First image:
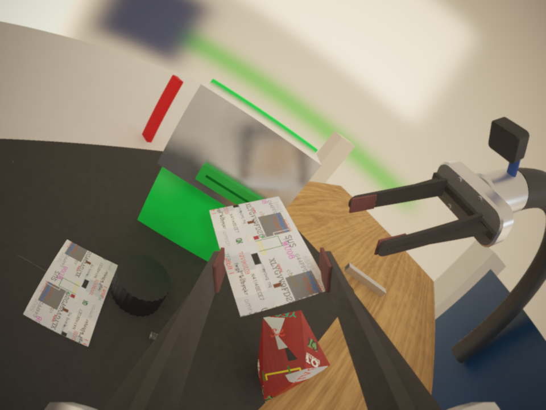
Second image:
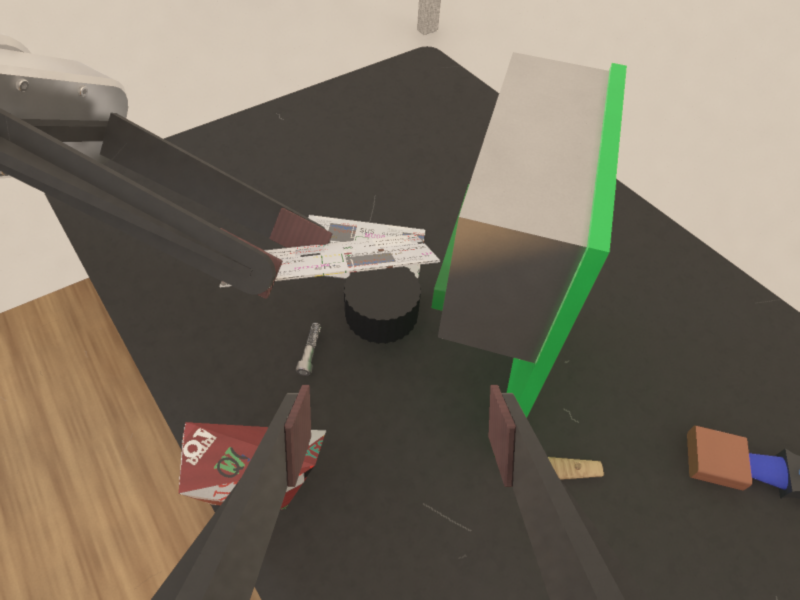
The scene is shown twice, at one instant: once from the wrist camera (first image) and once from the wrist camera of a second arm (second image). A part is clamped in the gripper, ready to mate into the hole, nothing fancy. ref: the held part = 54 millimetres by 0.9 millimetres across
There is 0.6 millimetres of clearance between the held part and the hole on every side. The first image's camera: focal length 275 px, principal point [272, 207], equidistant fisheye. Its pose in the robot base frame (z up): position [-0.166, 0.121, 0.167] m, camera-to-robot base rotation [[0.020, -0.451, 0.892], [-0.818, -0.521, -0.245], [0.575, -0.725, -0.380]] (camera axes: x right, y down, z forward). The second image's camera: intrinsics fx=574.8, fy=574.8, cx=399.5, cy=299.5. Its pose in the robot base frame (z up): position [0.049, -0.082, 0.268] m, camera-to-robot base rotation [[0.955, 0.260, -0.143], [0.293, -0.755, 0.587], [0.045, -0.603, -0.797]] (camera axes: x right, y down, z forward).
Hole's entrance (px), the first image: [235, 194]
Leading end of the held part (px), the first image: [244, 203]
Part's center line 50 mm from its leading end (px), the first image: [266, 254]
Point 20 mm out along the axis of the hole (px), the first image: [232, 206]
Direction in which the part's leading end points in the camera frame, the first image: [-0.34, -0.65, 0.68]
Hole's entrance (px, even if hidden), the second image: [451, 242]
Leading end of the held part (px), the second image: [426, 246]
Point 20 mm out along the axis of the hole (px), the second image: [408, 232]
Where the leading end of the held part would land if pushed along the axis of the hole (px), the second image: [447, 251]
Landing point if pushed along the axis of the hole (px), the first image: [245, 198]
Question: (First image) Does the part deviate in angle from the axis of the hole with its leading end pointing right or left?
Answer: Left
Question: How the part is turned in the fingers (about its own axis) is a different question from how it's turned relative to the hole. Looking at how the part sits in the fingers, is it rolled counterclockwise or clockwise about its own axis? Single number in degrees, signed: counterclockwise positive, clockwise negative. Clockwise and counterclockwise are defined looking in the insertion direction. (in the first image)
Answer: -3
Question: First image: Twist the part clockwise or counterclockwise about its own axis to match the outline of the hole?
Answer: Clockwise
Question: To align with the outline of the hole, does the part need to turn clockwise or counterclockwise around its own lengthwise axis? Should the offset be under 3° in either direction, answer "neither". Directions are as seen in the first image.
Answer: Clockwise
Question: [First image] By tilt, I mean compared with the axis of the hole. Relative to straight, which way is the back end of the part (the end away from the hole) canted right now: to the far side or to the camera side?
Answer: Far side
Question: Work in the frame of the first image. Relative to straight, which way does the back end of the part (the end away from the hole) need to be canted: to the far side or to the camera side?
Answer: Camera side
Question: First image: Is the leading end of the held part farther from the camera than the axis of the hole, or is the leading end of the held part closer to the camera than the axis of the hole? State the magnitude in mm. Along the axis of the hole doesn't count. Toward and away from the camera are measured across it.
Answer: Farther, 1 mm
